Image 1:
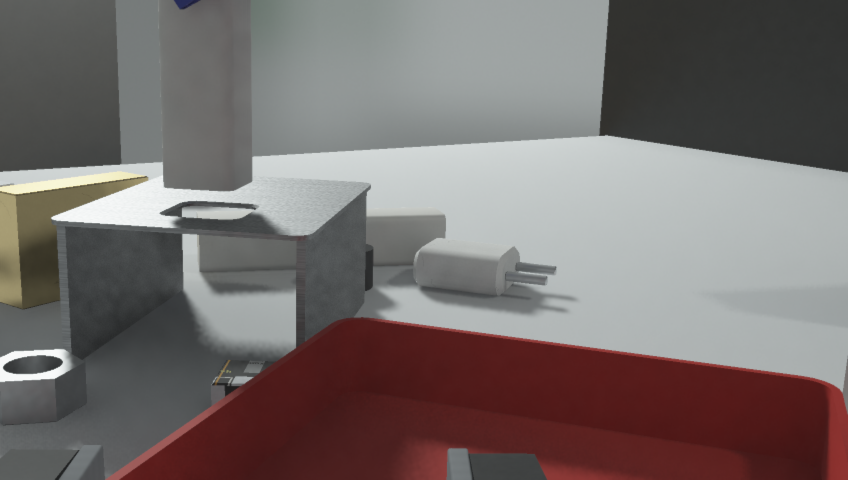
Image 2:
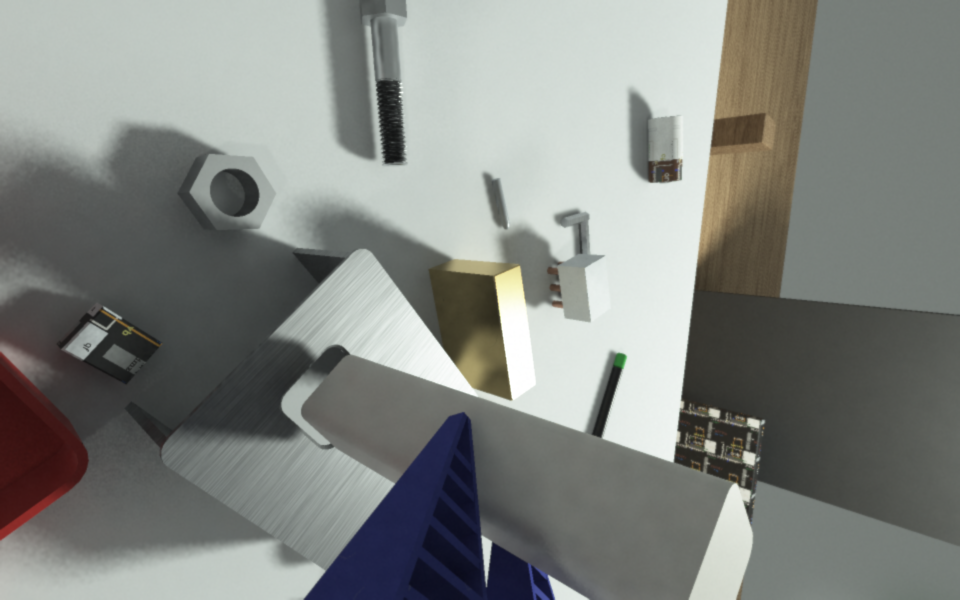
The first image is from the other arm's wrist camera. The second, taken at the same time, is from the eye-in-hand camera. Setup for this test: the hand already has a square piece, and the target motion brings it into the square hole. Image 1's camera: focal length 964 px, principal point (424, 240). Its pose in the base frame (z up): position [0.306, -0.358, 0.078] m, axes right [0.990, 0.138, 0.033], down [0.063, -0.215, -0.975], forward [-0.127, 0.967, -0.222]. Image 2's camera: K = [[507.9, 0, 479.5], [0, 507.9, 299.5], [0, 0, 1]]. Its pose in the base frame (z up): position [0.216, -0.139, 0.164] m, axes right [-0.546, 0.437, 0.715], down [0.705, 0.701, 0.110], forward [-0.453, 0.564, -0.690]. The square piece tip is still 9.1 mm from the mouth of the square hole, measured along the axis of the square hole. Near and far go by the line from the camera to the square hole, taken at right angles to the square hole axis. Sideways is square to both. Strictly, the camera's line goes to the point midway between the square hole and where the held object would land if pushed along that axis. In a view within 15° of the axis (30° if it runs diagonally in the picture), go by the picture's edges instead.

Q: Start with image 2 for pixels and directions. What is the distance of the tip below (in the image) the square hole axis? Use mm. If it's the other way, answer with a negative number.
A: 0
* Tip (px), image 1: (209, 183)
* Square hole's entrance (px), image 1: (210, 209)
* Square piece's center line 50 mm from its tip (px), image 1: (206, 37)
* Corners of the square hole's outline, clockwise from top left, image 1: (157, 214), (187, 200), (260, 204), (235, 219)
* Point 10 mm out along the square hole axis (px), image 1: (210, 181)
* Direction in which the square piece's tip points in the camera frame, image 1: [-0.03, 0.97, 0.22]
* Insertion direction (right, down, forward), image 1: [-0.03, 0.97, 0.22]
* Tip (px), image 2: (347, 403)
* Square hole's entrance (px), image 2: (331, 397)
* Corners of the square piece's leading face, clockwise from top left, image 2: (350, 349), (391, 395), (344, 455), (295, 411)
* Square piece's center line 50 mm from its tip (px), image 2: (449, 450)
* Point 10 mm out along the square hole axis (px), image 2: (347, 404)
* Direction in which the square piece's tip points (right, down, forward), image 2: [-0.72, -0.11, 0.69]
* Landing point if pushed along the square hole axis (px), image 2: (333, 396)
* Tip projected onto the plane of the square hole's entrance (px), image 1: (209, 209)
